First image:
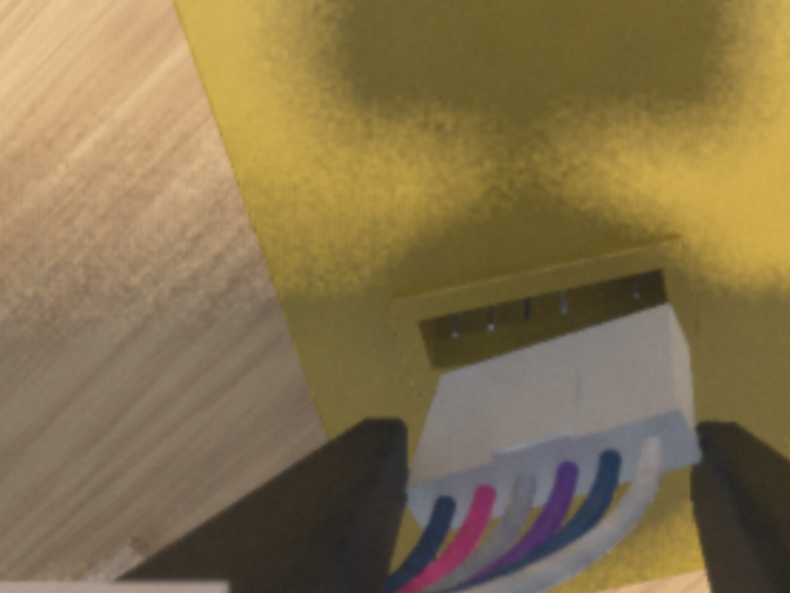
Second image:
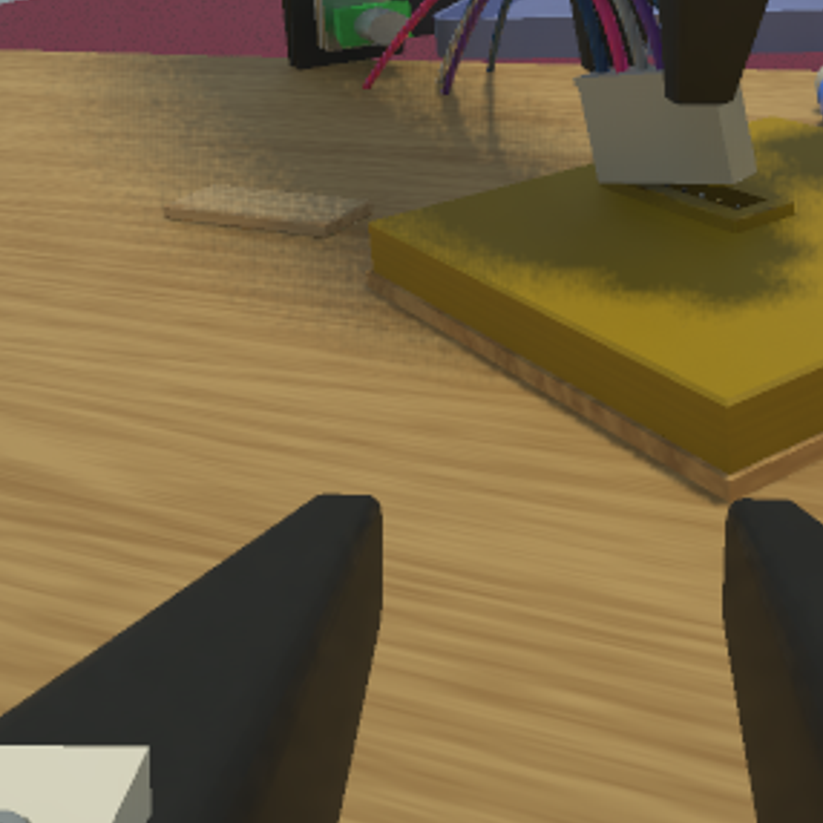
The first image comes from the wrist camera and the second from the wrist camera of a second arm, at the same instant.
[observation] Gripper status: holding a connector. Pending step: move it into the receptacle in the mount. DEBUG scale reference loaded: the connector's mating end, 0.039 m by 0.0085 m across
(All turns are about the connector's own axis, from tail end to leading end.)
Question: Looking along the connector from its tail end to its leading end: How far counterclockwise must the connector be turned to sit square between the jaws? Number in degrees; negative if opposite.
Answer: -24
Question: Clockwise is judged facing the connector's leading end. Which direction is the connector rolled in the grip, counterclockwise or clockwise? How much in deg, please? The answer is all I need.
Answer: clockwise, 24°
